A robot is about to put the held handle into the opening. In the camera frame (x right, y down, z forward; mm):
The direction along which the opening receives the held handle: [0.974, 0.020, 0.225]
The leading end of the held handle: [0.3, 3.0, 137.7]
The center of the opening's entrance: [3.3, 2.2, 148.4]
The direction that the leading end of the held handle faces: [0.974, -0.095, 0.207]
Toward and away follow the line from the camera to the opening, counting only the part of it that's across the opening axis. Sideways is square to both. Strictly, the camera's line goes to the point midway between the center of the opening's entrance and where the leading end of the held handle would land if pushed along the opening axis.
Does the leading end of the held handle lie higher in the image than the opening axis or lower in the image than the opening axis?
lower

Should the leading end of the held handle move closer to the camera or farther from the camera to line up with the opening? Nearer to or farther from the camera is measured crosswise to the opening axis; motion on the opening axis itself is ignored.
farther

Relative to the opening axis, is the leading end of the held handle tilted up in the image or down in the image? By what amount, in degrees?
up, 6.6 degrees

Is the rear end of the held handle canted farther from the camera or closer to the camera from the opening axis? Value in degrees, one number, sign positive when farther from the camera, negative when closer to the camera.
1.1
